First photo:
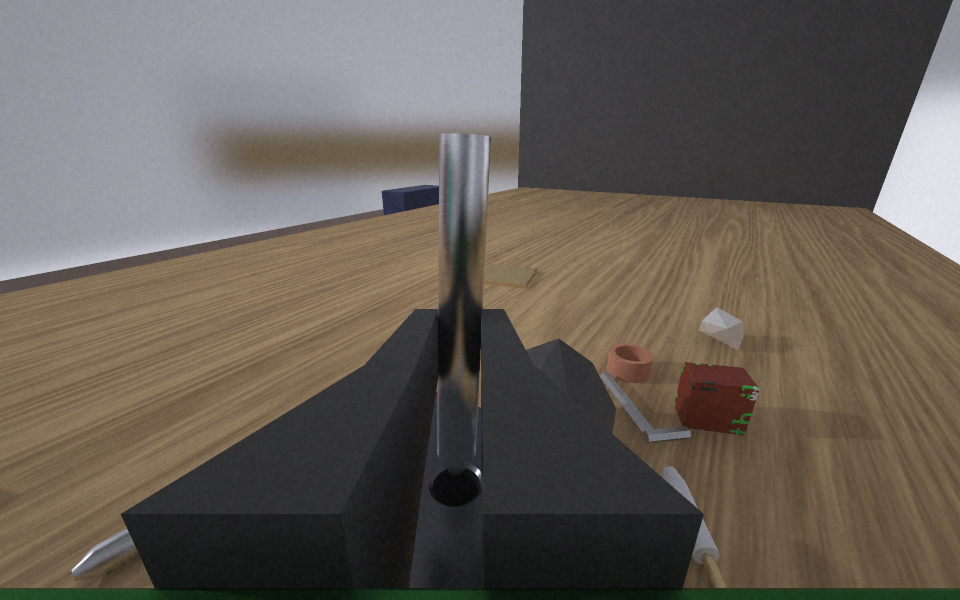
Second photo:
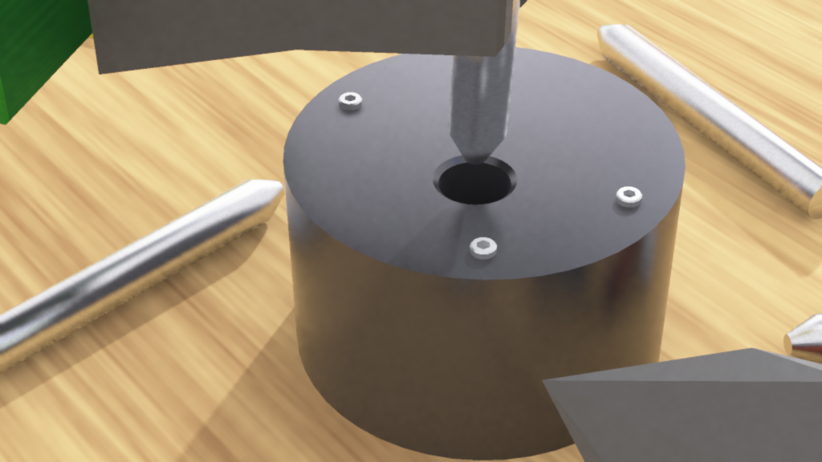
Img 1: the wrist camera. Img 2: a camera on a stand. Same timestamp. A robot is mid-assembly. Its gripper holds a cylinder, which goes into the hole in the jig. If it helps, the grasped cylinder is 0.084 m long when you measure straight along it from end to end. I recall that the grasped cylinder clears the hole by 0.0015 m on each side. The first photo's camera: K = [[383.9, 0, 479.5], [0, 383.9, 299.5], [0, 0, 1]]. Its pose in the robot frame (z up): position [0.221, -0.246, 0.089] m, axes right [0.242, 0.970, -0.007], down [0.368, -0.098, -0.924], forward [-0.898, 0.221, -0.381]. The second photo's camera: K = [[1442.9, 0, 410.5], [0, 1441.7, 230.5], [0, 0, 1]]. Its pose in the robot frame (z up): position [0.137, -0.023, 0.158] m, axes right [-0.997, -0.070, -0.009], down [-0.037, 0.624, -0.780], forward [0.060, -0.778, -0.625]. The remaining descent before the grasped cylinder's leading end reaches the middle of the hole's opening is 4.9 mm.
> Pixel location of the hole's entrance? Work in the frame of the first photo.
(456, 482)

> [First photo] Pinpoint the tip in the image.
(456, 469)

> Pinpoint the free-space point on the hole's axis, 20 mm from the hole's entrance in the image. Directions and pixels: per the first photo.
(453, 425)

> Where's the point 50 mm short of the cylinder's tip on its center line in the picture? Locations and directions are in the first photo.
(460, 295)

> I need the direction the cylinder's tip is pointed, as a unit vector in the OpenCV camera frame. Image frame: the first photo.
[-0.04, 0.95, 0.32]

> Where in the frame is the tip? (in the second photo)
(475, 157)

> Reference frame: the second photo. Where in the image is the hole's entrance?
(474, 178)

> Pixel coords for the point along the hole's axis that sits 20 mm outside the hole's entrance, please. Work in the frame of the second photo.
(477, 86)

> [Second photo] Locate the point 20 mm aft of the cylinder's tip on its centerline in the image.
(482, 66)

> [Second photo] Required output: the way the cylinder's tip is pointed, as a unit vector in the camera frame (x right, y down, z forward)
[-0.04, 0.74, 0.68]

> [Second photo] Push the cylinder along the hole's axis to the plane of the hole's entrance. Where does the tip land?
(474, 179)

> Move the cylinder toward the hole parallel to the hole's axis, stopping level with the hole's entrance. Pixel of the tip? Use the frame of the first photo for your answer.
(456, 482)

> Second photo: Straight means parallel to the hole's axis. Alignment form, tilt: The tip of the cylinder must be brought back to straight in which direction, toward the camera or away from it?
The tip must be brought back 3.7° toward the camera.

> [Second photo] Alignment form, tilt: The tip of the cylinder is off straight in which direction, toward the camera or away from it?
The tip is off straight by 3.7° away from the camera.

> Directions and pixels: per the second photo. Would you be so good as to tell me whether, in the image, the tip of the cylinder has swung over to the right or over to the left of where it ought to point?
It has swung 2.7° over to the left.

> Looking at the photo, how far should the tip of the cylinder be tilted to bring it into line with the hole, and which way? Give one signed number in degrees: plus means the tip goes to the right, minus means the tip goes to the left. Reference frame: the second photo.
2.7°

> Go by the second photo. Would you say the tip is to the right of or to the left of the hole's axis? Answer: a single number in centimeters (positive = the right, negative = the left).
0.00

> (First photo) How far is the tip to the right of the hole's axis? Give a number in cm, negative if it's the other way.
+0.01
